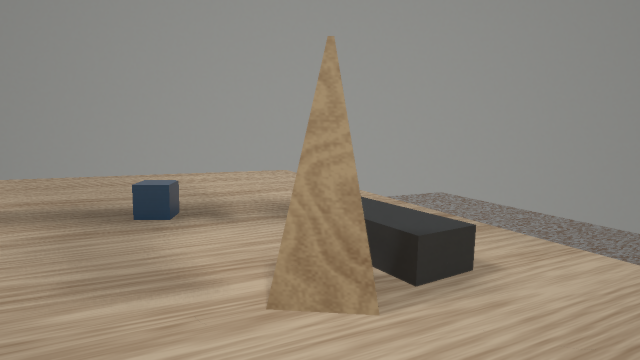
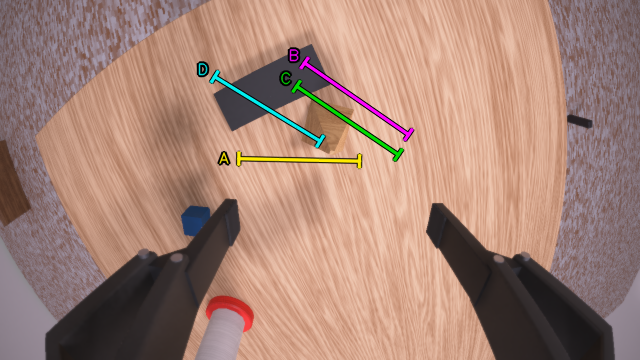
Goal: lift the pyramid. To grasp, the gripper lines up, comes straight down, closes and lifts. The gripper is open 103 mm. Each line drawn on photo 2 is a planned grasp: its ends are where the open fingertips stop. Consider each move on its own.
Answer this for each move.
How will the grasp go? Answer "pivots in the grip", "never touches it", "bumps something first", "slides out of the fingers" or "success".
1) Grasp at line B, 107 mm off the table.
never touches it
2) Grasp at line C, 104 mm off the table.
never touches it
